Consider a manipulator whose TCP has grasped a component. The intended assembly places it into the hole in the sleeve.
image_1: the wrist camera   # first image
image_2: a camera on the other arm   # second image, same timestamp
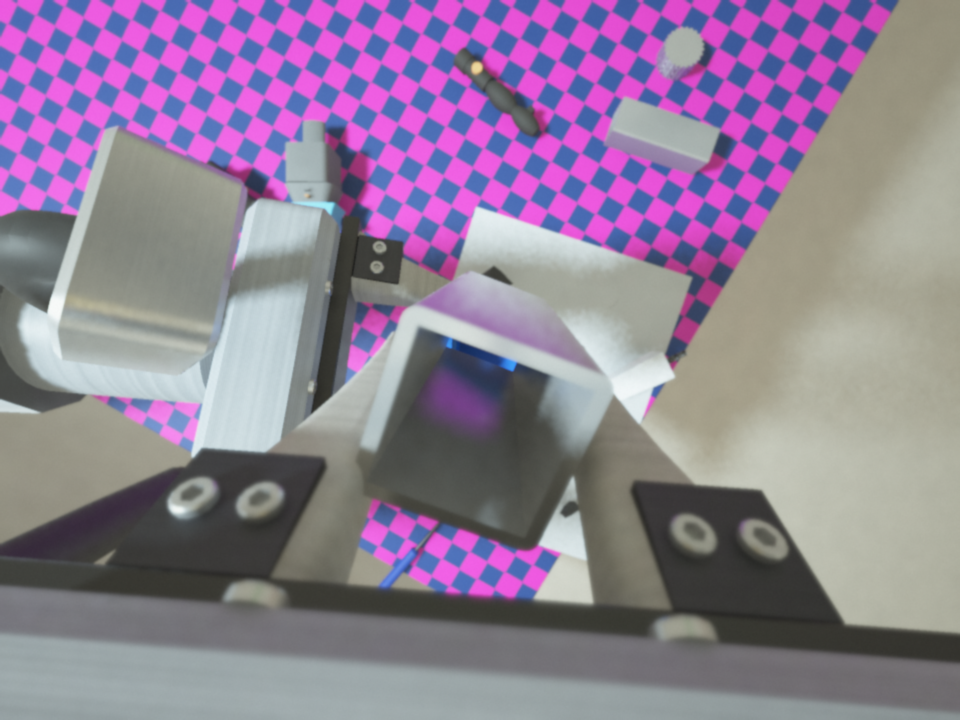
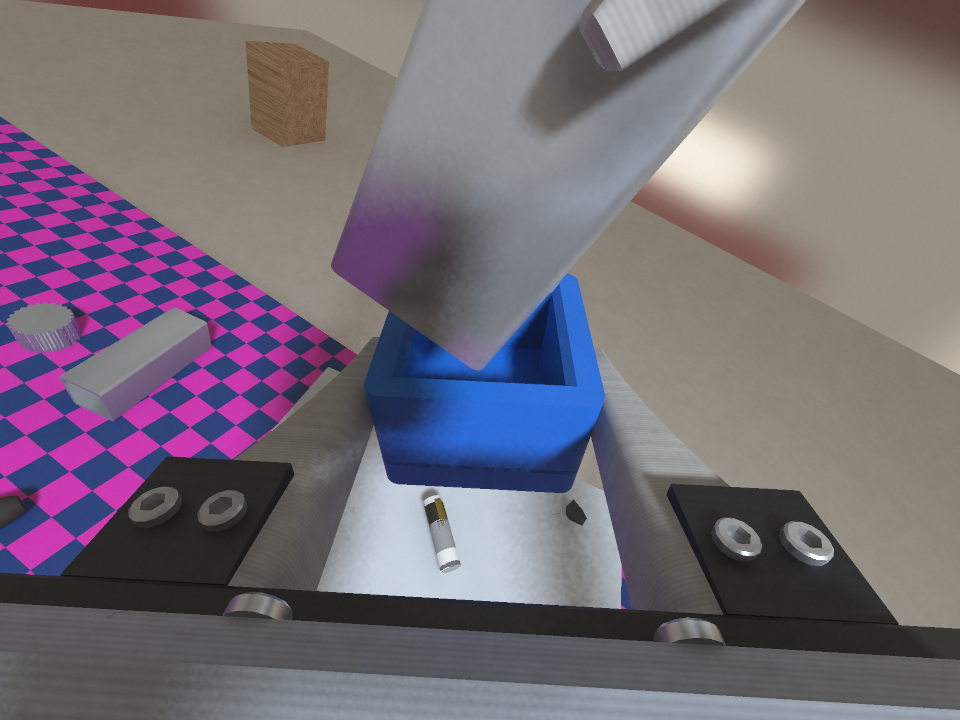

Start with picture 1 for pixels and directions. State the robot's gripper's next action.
Tilt the component's rear end 3.5° right and 28.3° up in the image, pivoting on its leading end. Roll it 16.9° counterclockwise, as seen from its rear end. Move the component 1.7 mm right and 9.4 mm down in the image. Then push it straight in.
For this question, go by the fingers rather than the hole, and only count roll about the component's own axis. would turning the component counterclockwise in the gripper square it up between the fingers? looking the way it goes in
yes
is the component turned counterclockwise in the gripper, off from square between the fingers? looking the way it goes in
no
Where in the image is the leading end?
(492, 326)
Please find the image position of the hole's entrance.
(496, 360)
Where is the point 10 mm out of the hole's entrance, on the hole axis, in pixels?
(497, 353)
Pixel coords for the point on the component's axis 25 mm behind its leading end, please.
(489, 342)
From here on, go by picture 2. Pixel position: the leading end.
(440, 282)
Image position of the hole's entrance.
(487, 323)
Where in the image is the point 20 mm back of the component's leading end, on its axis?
(495, 191)
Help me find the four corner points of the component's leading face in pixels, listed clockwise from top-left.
(324, 265), (408, 210), (521, 293), (480, 375)
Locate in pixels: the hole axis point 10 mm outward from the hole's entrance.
(489, 283)
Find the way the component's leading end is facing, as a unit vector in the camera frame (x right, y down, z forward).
[-0.50, 0.59, 0.64]
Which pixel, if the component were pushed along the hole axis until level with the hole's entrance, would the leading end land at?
(442, 328)
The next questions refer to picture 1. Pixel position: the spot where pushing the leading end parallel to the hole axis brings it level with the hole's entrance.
(491, 335)
